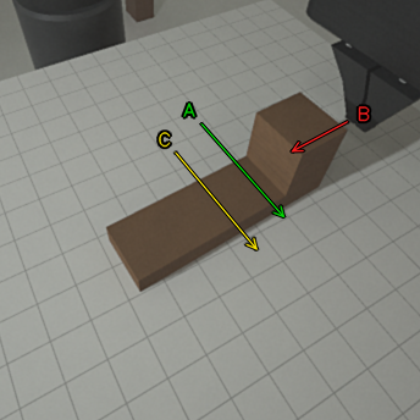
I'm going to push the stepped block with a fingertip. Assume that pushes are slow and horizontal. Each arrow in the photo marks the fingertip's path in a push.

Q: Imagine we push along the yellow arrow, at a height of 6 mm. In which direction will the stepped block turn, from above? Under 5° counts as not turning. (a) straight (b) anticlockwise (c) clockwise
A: b
